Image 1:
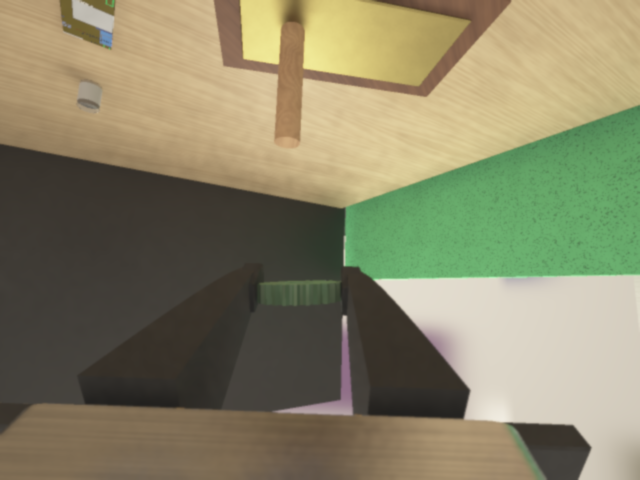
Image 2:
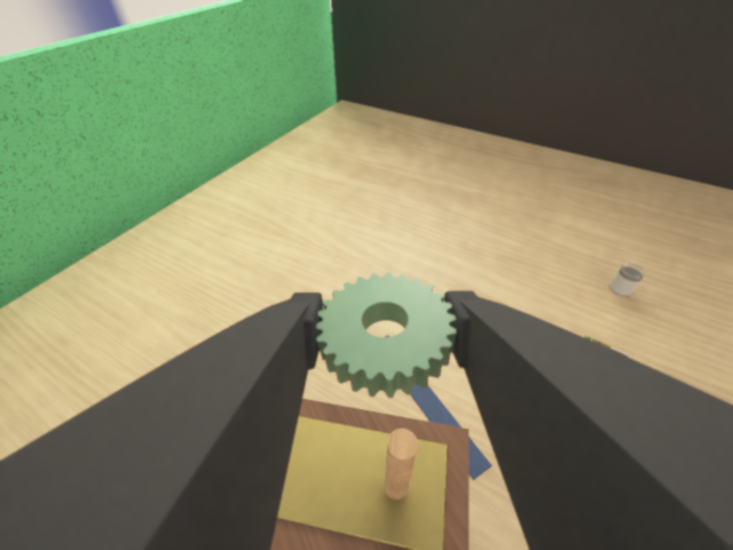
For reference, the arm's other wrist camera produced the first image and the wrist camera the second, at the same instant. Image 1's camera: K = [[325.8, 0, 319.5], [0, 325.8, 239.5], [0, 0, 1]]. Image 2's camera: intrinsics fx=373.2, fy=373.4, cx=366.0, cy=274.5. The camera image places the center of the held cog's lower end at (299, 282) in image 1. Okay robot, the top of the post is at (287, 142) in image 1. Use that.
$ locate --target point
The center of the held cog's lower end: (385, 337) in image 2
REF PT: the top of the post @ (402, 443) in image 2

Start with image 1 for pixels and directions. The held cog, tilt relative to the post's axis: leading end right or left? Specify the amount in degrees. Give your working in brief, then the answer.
Leading end at (299, 282)
10 mm back along its center line: (300, 306)
If it were straight, that would be at (298, 306)
The difference has a component of 1.4 px right
At about 2.36 px/mm, that's 1.4 / 2.36 = 0.6 mm
Its tail end leans asin(0.6 / 10) = 3° that way, so its leading end points left
So: left, 3 deg

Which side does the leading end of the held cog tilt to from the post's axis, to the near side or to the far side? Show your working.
If it were straight, the held cog would be seen about 89° from end-on
It's seen about 93° from end-on
Its tail end leans 93 - 89 = 4° to the far side, so its leading end points to the near side
So: near side

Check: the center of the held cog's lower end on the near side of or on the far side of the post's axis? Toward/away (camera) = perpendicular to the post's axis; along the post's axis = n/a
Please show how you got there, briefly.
Image 1: leading end at (299, 282), post at (287, 142)
Image 2: leading end at (385, 337), post at (402, 443)
Let g be the gap along the axis, d the offset away from image 1's camera, and s the offset to the right in image 1
s ≈ 8.2 mm
In image 1 it looks 56.6 mm out along the axis: 0.91 g + 0.42 d - 0.01 s = 56.6
In image 2 it looks 24.7 mm out along the axis: 0.35 g + 0.93 d - 0.12 s = 24.7
Solving: g = 60.0 mm, d = 5.1 mm
So: far side
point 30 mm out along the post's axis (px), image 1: (283, 209)
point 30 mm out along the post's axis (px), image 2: (408, 408)
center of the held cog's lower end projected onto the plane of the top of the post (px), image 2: (381, 428)
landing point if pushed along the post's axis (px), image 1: (305, 149)
